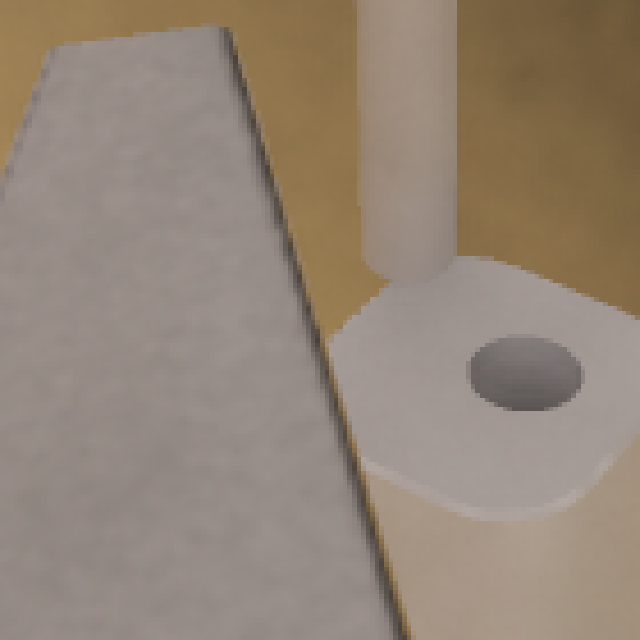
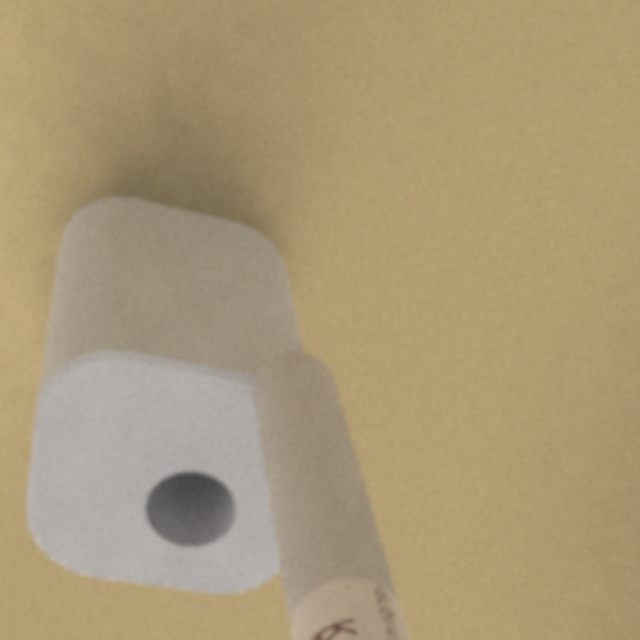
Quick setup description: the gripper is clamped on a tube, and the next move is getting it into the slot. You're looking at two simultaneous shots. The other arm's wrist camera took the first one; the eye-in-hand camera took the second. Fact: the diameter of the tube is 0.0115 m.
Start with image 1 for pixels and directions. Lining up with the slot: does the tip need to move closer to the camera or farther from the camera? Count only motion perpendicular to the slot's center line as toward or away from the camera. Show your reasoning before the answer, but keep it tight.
Image 1: tip at (408, 256), slot at (525, 373)
Image 2: tip at (293, 388), slot at (191, 510)
Let g be the gap along the axis, d the offset away from image 1's camera, and s the offset to the right in image 1
s ≈ -14.0 mm
In image 1 it looks 13.2 mm out along the axis: 0.75 g + 0.66 d + 0.02 s = 13.2
In image 2 it looks 14.5 mm across the axis (right is positive): 0.95 d + 0.33 s = 14.5
Solving: g = 0.3 mm, d = 20.1 mm
=> closer
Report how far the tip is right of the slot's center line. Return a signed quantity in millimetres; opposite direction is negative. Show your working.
Tip at (408, 256), slot at (525, 373)
Gap along the axis ≈ 0.3 mm
Pushed straight in, it lands at (408, 258)
Its miss has a component of 119.7 px left
Scale that way ≈ 8.54 px/mm
Offset = 119.7 / 8.54 = 14.0 mm
=> -14.0
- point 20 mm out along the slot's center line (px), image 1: (531, 236)
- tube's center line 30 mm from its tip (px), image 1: (406, 48)
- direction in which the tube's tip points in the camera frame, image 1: [0.04, 0.82, 0.57]
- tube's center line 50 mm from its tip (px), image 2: (343, 607)
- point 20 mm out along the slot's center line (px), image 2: (195, 594)
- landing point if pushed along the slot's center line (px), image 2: (292, 387)
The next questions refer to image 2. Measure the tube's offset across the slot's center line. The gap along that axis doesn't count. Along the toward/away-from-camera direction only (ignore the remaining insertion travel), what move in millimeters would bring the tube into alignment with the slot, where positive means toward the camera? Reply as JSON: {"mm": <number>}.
{"mm": -18.5}
